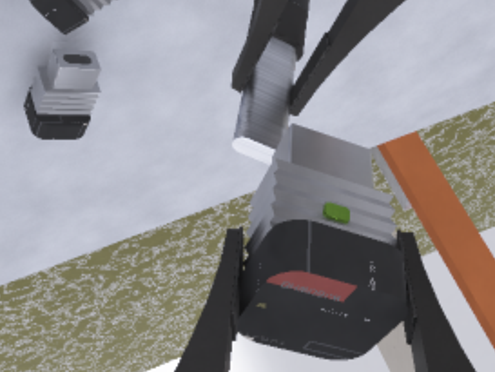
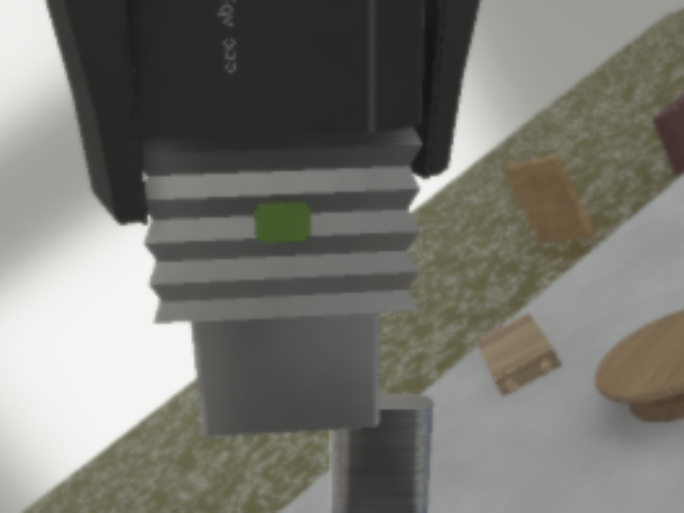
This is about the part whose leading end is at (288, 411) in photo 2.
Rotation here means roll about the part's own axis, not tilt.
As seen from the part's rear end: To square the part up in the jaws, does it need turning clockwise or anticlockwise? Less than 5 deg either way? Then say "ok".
anticlockwise

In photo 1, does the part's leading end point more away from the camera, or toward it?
away

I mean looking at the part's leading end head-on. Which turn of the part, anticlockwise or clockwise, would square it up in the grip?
clockwise

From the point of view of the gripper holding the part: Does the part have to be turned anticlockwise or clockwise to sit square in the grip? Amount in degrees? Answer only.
22 deg anticlockwise
